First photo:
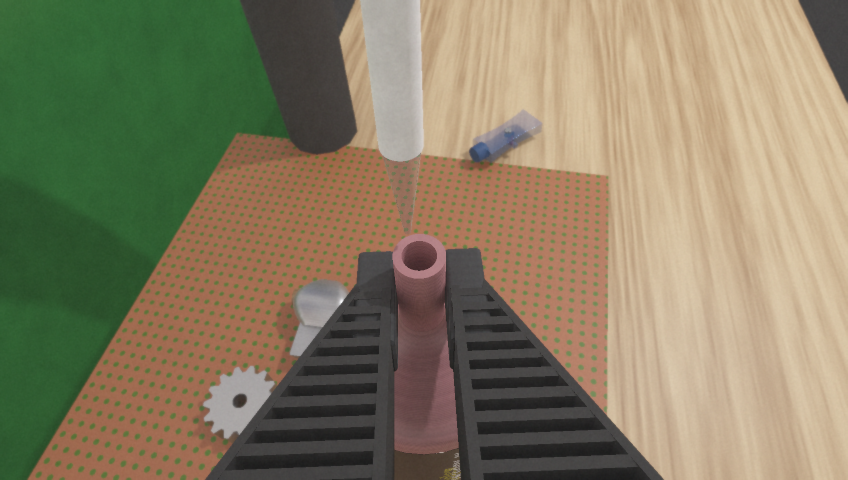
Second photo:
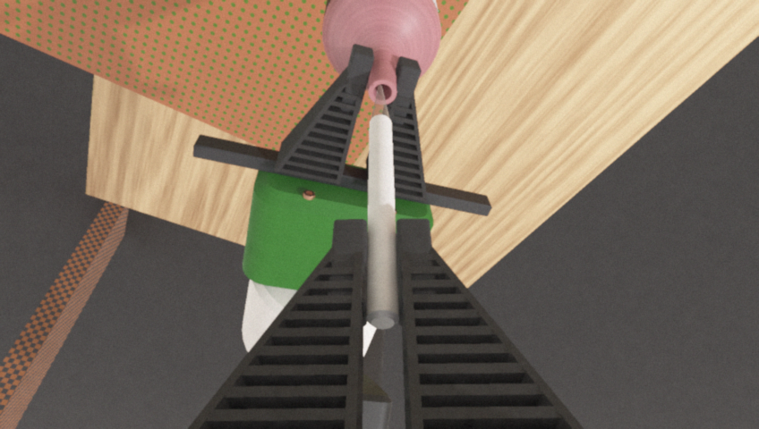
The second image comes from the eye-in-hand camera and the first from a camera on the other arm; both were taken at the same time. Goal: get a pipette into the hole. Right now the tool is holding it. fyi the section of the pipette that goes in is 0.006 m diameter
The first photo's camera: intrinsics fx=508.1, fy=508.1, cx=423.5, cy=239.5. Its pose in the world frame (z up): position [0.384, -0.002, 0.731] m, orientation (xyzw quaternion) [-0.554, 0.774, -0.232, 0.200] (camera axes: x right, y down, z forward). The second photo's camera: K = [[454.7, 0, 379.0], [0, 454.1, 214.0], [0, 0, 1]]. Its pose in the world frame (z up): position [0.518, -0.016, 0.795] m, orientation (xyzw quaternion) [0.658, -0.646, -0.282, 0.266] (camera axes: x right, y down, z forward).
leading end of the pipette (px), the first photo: (407, 231)
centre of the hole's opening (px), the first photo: (419, 255)
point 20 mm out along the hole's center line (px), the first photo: (415, 182)
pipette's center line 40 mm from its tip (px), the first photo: (392, 32)
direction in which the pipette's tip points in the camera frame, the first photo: [0.02, 0.58, 0.81]
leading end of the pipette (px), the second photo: (380, 86)
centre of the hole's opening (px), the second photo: (382, 92)
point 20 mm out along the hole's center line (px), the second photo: (383, 126)
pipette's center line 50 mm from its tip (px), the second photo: (381, 187)
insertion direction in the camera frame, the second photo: [0.00, -0.72, 0.69]
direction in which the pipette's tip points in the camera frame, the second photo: [0.00, -0.72, 0.69]
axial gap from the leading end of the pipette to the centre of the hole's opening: 3 mm
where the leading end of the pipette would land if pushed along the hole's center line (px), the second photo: (380, 82)
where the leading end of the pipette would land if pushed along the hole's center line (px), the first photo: (408, 240)
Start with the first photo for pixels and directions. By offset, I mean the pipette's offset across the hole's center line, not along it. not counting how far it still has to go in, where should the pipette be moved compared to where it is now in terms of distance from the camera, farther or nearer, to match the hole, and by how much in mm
nearer, 4 mm
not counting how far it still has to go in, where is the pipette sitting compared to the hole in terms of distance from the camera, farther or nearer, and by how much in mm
farther, 4 mm
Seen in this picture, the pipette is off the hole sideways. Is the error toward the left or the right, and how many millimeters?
Toward the left, 2 mm
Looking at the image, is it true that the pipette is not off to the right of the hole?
Yes
